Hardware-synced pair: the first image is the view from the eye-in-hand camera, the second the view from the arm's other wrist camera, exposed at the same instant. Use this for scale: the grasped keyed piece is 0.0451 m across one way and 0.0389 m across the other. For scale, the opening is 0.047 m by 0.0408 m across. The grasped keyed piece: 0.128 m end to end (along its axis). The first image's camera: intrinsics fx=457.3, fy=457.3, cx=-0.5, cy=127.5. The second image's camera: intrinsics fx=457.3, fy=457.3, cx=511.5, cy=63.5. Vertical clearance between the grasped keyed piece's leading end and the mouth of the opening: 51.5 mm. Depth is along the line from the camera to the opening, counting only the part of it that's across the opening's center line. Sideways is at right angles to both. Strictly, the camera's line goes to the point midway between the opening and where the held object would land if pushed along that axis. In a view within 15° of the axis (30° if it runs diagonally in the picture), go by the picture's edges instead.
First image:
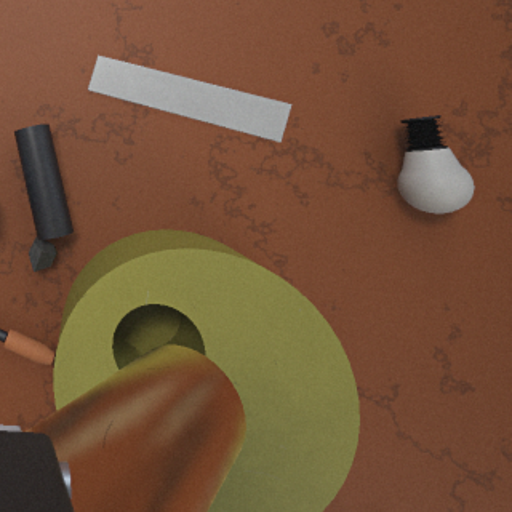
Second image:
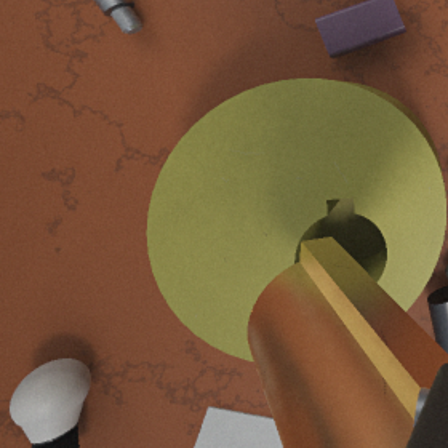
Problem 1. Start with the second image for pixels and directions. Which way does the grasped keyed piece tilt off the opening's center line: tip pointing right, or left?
left

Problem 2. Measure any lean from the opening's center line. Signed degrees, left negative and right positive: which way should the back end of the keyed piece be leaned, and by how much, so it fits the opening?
-27°

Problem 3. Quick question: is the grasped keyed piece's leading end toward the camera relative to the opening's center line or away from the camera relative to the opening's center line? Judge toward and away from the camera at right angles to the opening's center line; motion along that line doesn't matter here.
away

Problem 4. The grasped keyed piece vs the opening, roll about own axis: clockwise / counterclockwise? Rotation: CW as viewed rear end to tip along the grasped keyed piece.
clockwise

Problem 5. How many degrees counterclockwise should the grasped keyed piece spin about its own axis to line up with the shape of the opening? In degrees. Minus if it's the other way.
+6
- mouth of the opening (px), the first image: (157, 349)
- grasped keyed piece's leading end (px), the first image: (184, 405)
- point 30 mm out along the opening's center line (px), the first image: (169, 379)
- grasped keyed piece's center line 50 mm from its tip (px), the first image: (123, 469)
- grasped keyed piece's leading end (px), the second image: (310, 312)
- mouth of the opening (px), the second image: (341, 257)
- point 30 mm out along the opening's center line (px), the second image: (327, 284)
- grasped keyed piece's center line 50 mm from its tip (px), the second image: (362, 396)
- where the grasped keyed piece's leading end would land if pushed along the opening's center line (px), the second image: (338, 259)
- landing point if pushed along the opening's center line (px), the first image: (161, 347)

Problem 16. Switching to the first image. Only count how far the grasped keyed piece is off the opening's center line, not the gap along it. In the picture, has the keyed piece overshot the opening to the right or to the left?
It has overshot to the right.

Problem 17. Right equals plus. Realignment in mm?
-1.7 mm
